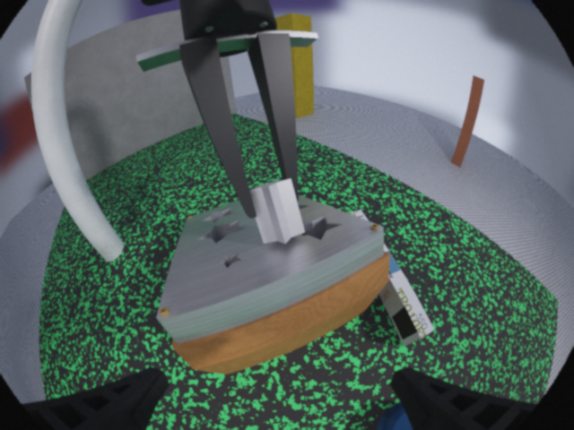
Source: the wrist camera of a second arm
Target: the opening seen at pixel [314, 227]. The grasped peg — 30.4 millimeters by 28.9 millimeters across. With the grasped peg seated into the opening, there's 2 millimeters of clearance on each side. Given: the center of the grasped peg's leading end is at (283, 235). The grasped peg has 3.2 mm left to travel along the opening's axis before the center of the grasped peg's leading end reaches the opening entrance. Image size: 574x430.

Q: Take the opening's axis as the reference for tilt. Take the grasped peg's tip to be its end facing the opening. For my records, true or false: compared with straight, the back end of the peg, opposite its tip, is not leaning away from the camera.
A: False
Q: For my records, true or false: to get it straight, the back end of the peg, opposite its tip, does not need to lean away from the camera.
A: True
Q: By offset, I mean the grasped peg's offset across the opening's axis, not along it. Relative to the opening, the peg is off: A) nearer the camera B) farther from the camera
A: A
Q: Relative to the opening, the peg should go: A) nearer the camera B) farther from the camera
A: B
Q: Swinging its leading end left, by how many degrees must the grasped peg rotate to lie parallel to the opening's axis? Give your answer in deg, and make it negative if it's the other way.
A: +1.8
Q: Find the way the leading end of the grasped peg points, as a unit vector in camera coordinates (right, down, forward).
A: [0.27, 0.94, 0.21]
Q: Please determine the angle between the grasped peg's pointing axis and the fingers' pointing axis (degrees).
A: 7.9 deg
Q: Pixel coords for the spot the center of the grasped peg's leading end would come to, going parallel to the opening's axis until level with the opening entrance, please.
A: (284, 239)
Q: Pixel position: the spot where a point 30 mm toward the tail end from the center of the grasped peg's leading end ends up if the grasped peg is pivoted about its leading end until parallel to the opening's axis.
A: (273, 197)
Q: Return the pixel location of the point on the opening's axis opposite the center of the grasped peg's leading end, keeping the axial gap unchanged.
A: (314, 223)
